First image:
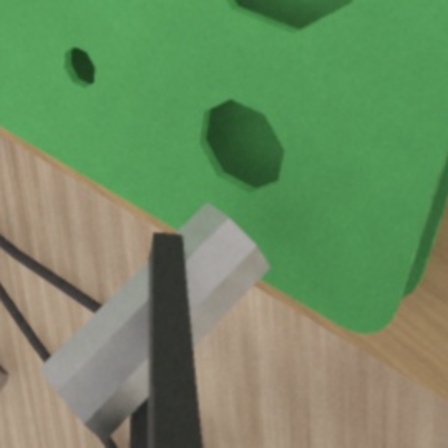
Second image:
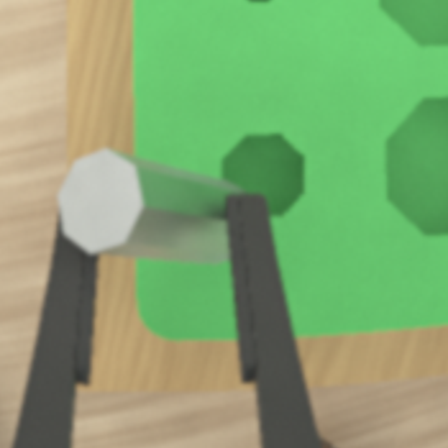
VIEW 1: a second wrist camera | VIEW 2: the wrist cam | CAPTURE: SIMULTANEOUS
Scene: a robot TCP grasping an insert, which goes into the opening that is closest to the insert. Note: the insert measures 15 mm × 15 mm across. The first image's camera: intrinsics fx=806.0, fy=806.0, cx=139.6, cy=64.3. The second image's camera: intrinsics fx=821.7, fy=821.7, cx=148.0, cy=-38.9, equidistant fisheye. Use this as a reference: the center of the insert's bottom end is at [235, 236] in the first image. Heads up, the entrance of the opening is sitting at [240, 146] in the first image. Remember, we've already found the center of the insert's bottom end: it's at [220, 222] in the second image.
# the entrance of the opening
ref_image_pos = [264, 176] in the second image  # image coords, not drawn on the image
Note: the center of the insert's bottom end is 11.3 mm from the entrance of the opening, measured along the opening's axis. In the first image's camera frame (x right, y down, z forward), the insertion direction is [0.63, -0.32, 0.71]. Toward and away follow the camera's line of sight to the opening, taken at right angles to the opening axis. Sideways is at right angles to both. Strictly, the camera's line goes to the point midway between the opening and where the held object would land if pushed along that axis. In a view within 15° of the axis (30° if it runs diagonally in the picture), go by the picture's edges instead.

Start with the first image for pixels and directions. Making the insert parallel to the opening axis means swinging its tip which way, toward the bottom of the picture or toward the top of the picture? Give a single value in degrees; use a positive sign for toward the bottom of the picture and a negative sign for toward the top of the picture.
6

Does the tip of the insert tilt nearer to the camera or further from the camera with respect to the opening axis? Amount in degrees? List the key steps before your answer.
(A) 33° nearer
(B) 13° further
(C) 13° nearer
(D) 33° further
If it were straight, the insert would be seen about 46° from end-on
It's seen about 79° from end-on
Its rear end leans 79 - 46 = 33° further from the camera, so its tip points nearer to the camera
So: A

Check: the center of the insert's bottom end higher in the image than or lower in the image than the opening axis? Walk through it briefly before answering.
Tip at [235, 236], opening at [240, 146]
Gap along the axis ≈ 11.3 mm
Pushed straight in, it lands at [269, 207]
Its miss has a component of 65.5 px toward the bottom of the picture
Scale that way ≈ 5.6 px/mm
Offset = 65.5 / 5.6 = 11.7 mm
So: Lower

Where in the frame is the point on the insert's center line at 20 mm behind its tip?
[152, 321]

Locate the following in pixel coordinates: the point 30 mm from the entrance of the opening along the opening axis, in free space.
[135, 222]

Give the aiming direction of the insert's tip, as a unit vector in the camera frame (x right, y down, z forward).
[0.72, -0.65, 0.25]

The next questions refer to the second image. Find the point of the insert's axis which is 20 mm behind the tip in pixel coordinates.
[163, 212]

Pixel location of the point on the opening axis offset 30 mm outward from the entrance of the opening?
[280, 186]

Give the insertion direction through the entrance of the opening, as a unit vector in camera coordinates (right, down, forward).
[0.05, 0.20, 0.98]

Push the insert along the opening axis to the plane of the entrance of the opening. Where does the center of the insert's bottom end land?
[218, 216]
